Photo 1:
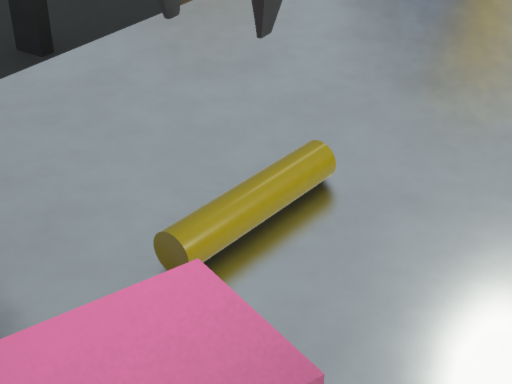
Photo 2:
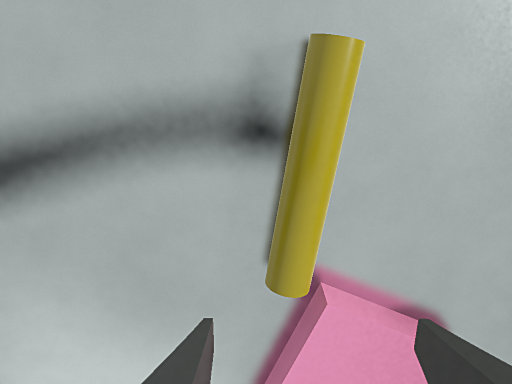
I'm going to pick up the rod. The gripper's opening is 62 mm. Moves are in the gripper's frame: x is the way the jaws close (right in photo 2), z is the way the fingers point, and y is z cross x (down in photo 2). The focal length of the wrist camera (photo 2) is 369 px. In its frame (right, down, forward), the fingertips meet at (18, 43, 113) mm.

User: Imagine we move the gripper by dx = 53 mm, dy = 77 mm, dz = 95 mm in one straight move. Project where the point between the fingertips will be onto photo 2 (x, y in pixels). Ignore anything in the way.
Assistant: (371, 335)

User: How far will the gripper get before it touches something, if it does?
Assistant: All the way

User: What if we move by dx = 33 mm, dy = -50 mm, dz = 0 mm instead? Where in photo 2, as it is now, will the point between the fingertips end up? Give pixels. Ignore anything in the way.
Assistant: (449, 177)

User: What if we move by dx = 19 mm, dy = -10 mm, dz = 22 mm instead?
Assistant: (360, 268)

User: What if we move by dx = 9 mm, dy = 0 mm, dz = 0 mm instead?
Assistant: (343, 333)

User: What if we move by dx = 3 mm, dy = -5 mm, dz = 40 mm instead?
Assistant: (307, 255)

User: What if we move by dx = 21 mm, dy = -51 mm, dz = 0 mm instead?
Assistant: (405, 171)
